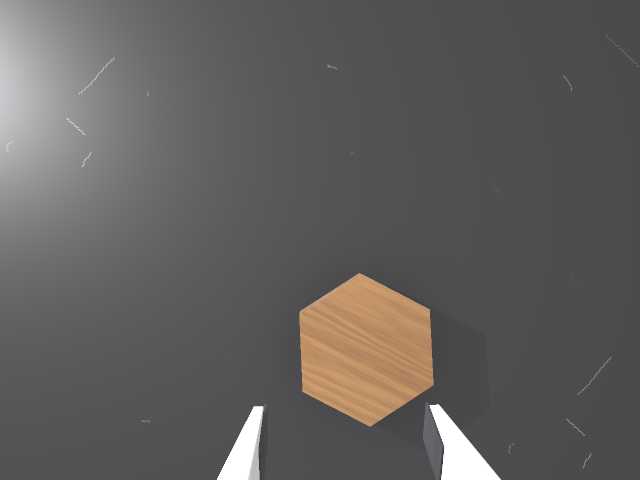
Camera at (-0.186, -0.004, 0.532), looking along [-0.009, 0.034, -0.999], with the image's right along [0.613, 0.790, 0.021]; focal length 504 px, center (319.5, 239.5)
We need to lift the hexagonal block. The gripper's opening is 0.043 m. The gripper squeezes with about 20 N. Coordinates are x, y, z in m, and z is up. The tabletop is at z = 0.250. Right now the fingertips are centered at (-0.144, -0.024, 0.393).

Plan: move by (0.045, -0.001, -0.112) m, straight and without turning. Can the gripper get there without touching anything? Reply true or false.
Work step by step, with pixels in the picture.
Path of the gripper's tip: (346, 421) to (382, 418)
Height above the table: 0.143 m to 0.031 m
Nothing is in the way.
Answer: true

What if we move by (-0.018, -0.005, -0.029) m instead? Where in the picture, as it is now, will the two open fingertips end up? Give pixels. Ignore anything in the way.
(228, 358) and (358, 357)

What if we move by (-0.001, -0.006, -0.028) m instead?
(257, 403) and (387, 401)

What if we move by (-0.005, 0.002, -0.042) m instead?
(273, 369) and (393, 368)

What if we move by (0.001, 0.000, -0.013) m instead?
(273, 411) and (417, 409)

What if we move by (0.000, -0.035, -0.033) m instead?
(191, 455) and (319, 453)

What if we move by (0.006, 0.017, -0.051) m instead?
(324, 362) and (437, 361)

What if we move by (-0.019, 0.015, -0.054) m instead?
(280, 309) and (392, 308)

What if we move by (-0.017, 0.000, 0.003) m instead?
(227, 374) and (387, 373)
